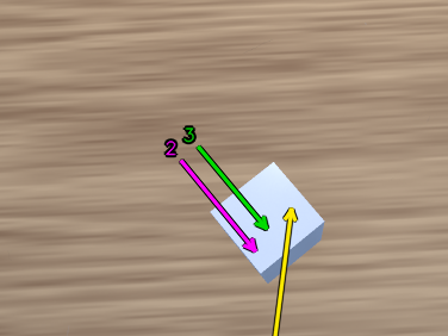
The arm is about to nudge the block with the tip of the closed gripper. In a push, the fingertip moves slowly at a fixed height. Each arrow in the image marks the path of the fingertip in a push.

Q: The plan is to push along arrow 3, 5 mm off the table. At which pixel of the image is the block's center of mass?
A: (270, 227)

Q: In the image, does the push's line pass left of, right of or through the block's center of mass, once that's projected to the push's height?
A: Through it

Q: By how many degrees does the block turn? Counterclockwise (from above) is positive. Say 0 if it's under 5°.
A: 0
